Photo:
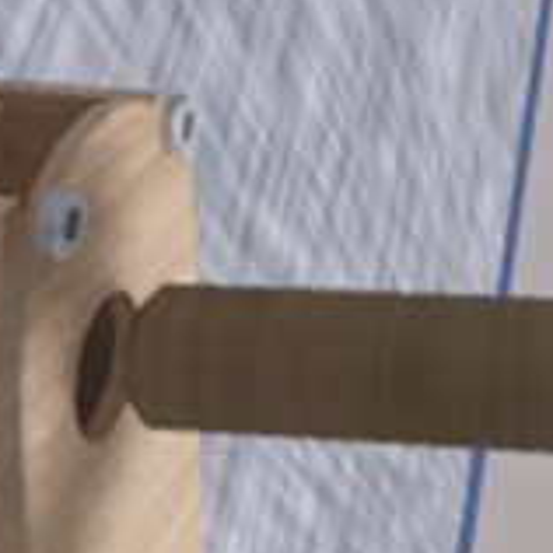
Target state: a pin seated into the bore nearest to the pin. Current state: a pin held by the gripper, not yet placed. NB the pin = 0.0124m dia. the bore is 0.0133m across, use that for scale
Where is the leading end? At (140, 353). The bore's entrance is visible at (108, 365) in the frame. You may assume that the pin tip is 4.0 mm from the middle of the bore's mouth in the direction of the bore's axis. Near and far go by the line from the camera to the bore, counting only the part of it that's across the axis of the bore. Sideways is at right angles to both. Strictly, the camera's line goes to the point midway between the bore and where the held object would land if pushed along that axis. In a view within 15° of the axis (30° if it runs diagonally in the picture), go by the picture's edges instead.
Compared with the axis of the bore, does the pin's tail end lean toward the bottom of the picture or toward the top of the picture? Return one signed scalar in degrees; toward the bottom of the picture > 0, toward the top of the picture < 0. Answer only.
-4
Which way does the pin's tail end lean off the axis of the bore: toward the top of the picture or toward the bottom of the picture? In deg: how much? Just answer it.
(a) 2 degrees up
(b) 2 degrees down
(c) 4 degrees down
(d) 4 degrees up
d
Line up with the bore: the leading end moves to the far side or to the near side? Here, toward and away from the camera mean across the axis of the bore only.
far side
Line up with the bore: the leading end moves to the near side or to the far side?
far side
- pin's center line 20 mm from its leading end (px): (355, 364)
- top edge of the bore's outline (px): (123, 289)
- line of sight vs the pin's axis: 67 degrees
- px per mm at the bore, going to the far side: 4.5
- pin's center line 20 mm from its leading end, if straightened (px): (354, 381)
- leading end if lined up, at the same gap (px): (148, 370)
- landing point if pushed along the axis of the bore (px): (99, 348)
